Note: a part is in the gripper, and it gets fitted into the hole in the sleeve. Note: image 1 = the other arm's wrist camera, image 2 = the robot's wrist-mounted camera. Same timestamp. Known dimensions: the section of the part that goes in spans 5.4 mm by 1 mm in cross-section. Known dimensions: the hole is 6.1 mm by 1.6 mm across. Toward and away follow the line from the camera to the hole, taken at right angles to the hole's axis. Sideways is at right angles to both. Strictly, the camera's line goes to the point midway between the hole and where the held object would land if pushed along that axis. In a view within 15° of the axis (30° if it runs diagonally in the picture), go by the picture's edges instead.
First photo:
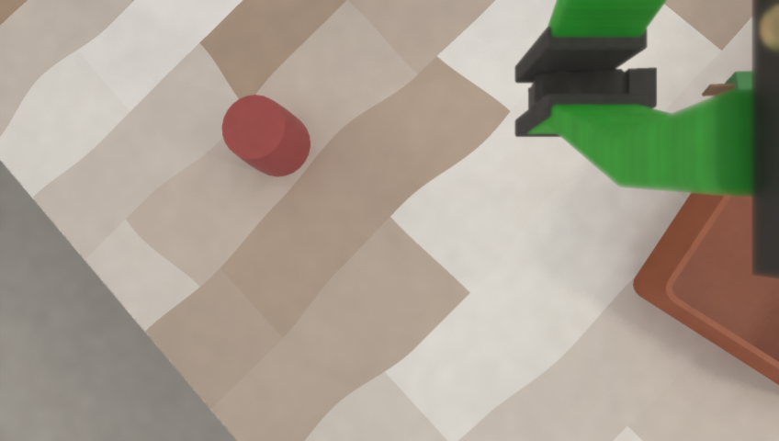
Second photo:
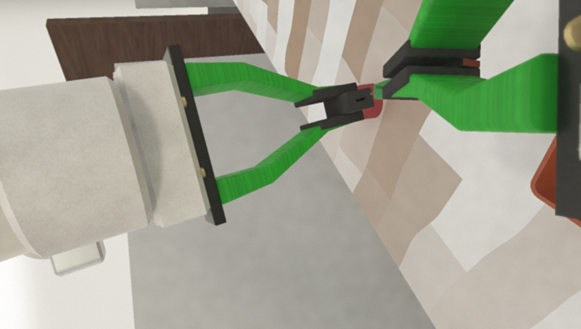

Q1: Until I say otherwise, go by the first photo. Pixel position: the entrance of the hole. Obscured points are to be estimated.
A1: (645, 93)
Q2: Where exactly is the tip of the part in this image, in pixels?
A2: (706, 90)
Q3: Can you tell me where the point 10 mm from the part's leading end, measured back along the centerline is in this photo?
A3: (744, 89)
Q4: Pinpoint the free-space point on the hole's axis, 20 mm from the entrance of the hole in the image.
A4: (719, 91)
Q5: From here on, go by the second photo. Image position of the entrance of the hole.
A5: (360, 99)
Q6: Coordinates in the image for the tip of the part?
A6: (374, 94)
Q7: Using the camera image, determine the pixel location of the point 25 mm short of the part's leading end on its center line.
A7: (404, 84)
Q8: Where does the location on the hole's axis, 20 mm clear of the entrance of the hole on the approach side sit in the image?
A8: (381, 92)
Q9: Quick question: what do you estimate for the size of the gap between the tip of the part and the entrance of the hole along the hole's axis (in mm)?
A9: 15.8
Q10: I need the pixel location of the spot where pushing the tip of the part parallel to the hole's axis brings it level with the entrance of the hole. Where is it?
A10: (358, 99)
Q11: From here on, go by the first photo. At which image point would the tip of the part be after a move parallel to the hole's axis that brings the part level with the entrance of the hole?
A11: (647, 92)
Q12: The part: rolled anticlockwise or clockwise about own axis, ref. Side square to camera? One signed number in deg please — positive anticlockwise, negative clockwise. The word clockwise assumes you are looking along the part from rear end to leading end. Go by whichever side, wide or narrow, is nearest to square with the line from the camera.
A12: -30.5
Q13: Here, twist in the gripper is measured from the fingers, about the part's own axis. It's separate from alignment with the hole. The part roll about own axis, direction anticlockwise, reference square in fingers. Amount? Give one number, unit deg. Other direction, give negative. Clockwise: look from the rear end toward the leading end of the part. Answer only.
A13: 0.0
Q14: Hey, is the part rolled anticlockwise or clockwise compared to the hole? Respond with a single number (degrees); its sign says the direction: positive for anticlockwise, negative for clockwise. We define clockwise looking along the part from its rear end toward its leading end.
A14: -16.1
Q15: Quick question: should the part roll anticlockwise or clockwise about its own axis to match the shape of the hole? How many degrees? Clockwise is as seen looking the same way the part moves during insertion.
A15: 16.1° anticlockwise
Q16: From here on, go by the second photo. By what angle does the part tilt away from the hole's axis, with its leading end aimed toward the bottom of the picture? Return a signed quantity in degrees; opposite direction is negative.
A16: -0.7
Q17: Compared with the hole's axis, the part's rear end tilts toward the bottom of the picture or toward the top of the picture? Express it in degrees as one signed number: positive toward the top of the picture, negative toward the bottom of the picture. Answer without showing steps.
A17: -0.7
